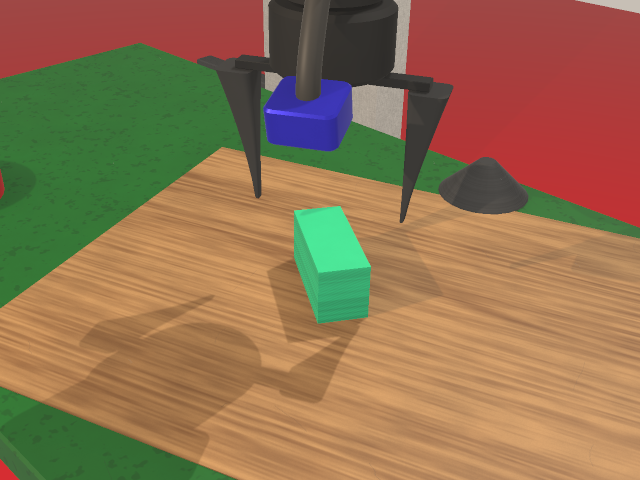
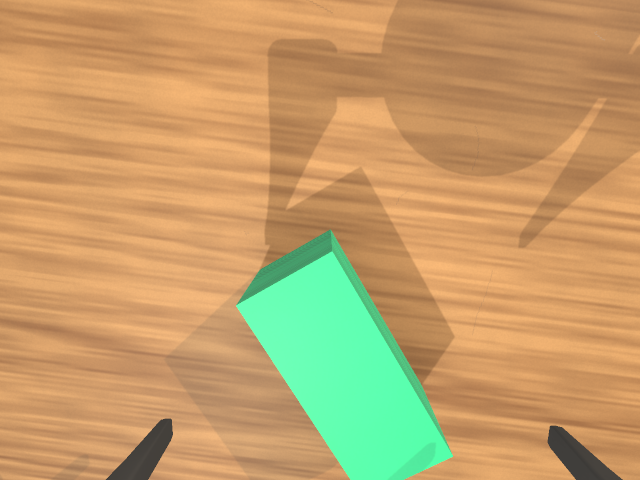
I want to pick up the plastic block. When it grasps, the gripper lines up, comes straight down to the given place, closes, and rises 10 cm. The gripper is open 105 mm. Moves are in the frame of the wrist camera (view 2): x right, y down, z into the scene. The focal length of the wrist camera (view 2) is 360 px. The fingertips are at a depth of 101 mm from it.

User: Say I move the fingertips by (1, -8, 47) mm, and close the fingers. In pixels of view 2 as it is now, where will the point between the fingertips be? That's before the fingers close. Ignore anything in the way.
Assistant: (348, 349)

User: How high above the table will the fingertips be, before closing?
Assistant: 20 mm

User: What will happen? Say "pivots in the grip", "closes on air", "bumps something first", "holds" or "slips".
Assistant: holds

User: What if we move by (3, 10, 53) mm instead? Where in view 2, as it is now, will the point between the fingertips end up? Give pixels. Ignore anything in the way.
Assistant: (353, 389)

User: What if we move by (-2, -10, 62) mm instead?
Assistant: (339, 335)

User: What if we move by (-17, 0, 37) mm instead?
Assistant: (304, 380)

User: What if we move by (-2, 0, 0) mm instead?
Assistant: (350, 430)

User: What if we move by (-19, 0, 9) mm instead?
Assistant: (294, 414)

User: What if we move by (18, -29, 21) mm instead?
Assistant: (404, 313)
